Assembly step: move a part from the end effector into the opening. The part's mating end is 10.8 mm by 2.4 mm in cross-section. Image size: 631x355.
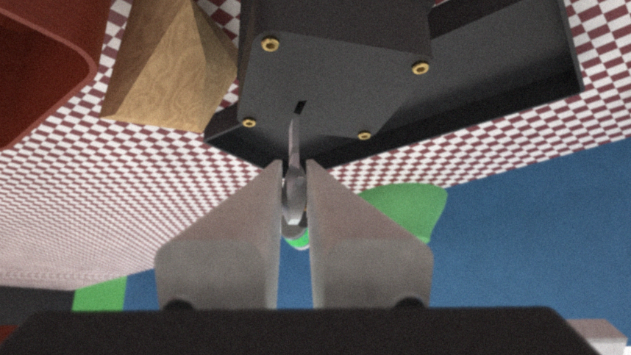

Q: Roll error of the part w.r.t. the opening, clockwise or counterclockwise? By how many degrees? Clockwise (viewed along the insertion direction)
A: 4° counterclockwise
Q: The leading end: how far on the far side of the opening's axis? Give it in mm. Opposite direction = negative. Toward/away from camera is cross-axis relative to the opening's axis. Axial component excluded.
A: 2.3
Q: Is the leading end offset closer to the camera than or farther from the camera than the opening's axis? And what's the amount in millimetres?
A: 2.3 mm farther
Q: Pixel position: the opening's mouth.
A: [299, 107]
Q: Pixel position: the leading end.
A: [293, 123]
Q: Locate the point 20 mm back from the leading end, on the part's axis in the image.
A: [293, 167]
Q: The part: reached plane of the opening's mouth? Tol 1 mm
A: No
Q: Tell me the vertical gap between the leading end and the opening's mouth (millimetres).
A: 6.3
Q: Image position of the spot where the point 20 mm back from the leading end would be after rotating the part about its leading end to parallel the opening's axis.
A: [293, 167]
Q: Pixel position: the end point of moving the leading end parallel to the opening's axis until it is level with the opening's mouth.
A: [293, 110]
